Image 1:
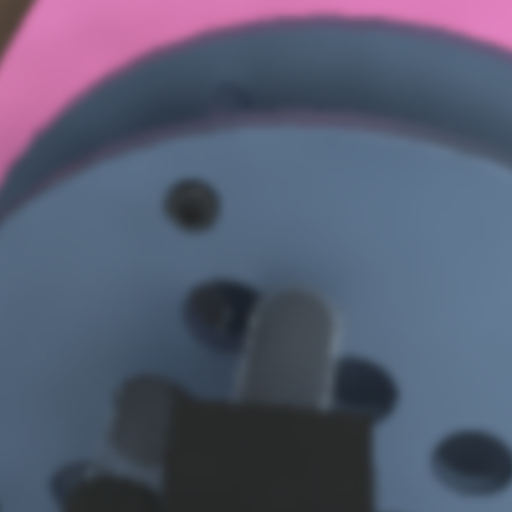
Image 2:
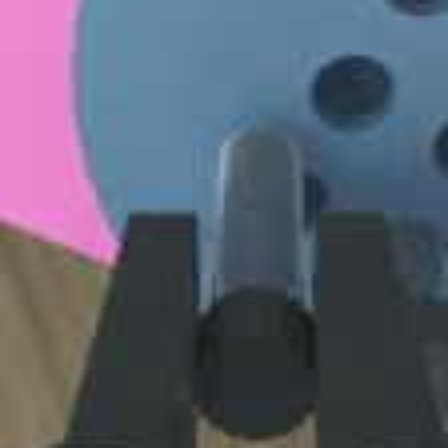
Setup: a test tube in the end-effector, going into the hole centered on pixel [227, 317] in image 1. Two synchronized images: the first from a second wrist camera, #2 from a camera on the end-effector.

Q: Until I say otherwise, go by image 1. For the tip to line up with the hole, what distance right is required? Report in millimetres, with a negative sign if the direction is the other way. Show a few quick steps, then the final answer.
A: Tip at (298, 314), hole at (227, 317)
Gap along the axis ≈ 2.0 mm
Pushed straight in, it lands at (301, 304)
Its miss has a component of 67.1 px right
Scale that way ≈ 8.76 px/mm
Offset = 67.1 / 8.76 = 7.7 mm
Answer: -7.7
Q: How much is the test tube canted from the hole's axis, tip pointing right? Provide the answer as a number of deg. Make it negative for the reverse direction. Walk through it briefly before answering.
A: Tip at (298, 314)
10 mm back along its center line: (287, 367)
If it were straight, that would be at (284, 368)
The difference has a component of 3.1 px right
At about 9.21 px/mm, that's 3.1 / 9.21 = 0.3 mm
Its tail end leans asin(0.3 / 10) = 2° that way, so its tip points left
Answer: -2
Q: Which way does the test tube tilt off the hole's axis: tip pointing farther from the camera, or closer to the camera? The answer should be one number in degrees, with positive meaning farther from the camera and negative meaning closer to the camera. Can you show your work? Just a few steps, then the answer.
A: If it were straight, the test tube would be seen about 37° from end-on
It's seen about 36° from end-on
Its tail end leans 37 - 36 = 1° closer to the camera, so its tip points farther from the camera
Answer: 1
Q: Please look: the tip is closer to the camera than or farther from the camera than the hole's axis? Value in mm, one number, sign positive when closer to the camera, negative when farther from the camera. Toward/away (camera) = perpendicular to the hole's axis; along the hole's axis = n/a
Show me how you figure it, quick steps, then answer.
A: Image 1: tip at (298, 314), hole at (227, 317)
Image 2: tip at (260, 154), hole at (288, 202)
Let g be the gap along the axis, d the offset away from image 1's camera, and s the offset to the right in image 1
s ≈ 7.7 mm
In image 1 it looks -2.7 mm out along the axis: 0.61 g + 0.79 d - 0.02 s = -2.7
In image 2 it looks -3.3 mm across the axis (right is positive): 0.98 d + 0.18 s = -3.3
Solving: g = 2.0 mm, d = -4.8 mm
Answer: 4.8
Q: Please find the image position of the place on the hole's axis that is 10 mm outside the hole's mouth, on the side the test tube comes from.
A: (211, 369)
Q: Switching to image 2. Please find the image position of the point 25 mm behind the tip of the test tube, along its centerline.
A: (258, 255)
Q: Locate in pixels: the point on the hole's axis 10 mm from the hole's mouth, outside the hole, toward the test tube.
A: (290, 243)
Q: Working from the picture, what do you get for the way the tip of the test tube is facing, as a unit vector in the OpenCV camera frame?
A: [0.01, -0.54, 0.84]
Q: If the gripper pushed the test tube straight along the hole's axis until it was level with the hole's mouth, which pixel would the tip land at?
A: (260, 146)
